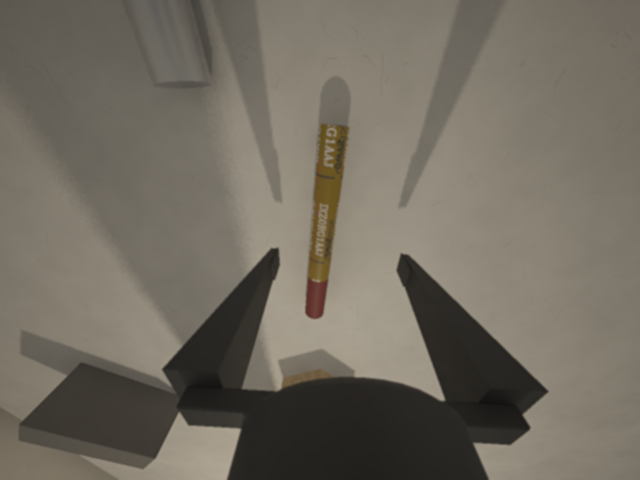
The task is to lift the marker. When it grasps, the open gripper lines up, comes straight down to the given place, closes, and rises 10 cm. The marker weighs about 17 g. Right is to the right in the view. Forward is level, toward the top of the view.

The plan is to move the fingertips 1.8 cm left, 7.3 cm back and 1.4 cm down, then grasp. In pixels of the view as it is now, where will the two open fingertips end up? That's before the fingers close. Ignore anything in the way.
[269, 316] and [355, 321]

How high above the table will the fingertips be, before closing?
1.1 cm

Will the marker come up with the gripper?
No

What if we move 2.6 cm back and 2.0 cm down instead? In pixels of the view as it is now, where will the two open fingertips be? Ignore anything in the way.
[288, 269] and [384, 274]

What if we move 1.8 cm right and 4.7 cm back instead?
[310, 309] and [410, 314]

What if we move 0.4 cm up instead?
[278, 260] and [399, 265]

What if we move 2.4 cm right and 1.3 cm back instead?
[317, 273] and [431, 278]

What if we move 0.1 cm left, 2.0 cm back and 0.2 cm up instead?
[281, 282] and [392, 288]

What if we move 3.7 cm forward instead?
[273, 199] and [410, 205]
